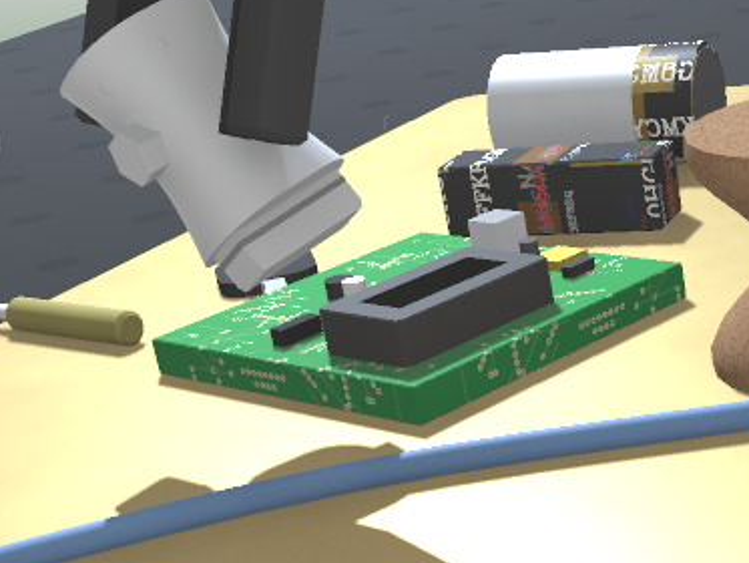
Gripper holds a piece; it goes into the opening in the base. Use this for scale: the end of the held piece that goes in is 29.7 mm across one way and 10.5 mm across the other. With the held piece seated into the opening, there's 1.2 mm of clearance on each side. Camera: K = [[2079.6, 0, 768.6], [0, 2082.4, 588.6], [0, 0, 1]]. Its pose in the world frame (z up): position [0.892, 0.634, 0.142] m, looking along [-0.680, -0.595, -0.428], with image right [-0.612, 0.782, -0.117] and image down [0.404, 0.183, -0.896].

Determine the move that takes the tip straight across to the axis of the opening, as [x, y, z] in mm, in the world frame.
[-31.2, 0.4, 0.0]
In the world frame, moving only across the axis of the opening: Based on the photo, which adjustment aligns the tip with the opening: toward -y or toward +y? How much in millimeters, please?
0.4 mm +y
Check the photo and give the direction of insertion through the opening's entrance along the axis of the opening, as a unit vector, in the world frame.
[0.00, 0.00, -1.00]
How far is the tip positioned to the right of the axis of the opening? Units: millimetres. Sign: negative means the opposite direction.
-24.5
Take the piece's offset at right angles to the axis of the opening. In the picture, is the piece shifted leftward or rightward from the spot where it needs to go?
It's shifted leftward.
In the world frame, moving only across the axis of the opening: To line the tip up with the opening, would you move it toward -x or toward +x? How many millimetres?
31.2 mm -x
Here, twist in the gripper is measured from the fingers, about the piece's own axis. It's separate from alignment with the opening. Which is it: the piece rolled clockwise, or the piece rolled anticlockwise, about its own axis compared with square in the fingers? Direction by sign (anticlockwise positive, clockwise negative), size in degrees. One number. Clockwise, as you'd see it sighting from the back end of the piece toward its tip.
+3
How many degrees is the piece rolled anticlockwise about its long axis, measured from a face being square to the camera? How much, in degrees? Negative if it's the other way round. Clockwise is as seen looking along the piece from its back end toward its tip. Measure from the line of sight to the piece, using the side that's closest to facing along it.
+35
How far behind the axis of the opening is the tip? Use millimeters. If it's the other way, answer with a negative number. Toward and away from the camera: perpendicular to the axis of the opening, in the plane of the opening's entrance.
-19.4
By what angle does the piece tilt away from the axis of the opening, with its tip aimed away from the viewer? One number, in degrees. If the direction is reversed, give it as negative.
-21
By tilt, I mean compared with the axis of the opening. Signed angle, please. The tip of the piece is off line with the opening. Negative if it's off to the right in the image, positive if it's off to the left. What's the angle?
-28°
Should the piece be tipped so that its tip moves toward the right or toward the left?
Its tip should move toward the left.
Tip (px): (305, 248)
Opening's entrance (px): (434, 281)
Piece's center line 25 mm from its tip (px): (222, 149)
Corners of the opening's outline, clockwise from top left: (358, 302), (466, 256), (508, 262), (400, 308)
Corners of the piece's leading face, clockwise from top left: (265, 270), (362, 206), (342, 228), (246, 292)
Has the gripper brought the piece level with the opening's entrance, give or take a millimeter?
No
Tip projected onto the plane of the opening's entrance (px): (322, 328)
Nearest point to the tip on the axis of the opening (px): (419, 205)
